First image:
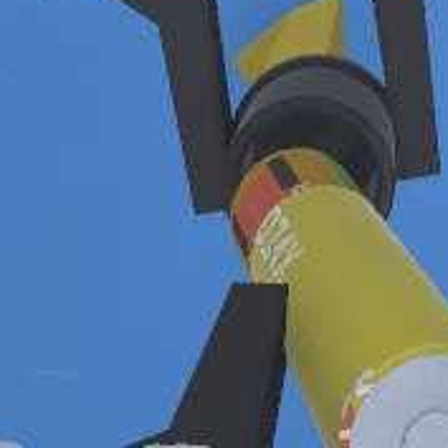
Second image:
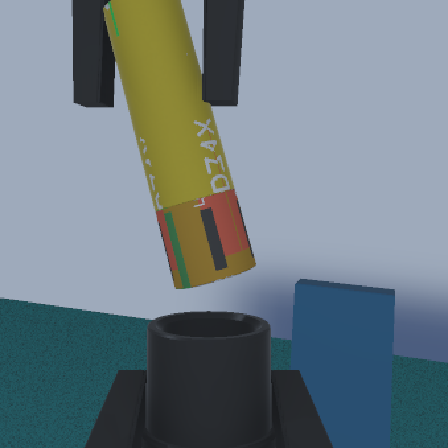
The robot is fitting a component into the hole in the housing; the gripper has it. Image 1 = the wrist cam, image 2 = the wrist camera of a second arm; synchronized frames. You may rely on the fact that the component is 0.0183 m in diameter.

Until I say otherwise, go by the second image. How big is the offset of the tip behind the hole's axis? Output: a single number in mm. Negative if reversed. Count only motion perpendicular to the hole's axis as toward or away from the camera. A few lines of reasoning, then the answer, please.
The second image: tip at (216,277), hole at (208,323)
The first image: tip at (293,211), hole at (308,184)
Let g be the gap along the axis, d the offset away from the second image's camera, and s the offset to the right in the second image
s ≈ 1.6 mm
In the second image it looks 9.3 mm out along the axis: 0.98 g + 0.22 d = 9.3
In the first image it looks 4.0 mm out along the axis: 0.3 g + 0.89 d + 0.35 s = 4.0
Solving: g = 9.3 mm, d = 0.7 mm
Answer: 0.7

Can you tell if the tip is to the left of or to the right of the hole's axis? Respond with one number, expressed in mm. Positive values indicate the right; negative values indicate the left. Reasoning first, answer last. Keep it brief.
Tip at (216,277), hole at (208,323)
Gap along the axis ≈ 9.4 mm
Pushed straight in, it lands at (216,323)
Its miss has a component of 7.6 px to the right
Scale that way ≈ 4.68 px/mm
Offset = 7.6 / 4.68 = 1.6 mm
Answer: 1.6

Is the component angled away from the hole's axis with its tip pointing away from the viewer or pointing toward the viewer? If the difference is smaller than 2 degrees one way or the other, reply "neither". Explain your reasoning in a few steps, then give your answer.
If it were straight, the component would be seen about 81° from end-on
It's seen about 85° from end-on
Its back end leans 85 - 81 = 4° away from the viewer, so its tip points toward the viewer
Answer: Toward

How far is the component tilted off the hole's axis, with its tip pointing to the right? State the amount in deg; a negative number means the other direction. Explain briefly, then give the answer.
Tip at (216,277)
50 mm back along its center line: (156,60)
If it were straight, that would be at (215,49)
The difference has a component of 59.6 px to the left
At about 4.37 px/mm, that's 59.6 / 4.37 = 13.6 mm
Its back end leans asin(13.6 / 50) = 16° that way, so its tip points to the right
Answer: 16

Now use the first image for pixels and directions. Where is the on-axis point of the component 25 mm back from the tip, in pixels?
(333,279)

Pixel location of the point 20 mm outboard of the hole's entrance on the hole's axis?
(298,230)

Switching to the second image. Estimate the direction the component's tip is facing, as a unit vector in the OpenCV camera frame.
[0.27, 0.94, -0.20]

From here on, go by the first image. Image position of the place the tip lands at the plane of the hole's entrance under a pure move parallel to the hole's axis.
(298,191)

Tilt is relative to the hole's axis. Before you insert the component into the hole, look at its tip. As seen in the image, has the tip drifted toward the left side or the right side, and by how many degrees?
The left side, 16 degrees

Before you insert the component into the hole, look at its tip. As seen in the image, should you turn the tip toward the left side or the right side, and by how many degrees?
The right side, 16 degrees
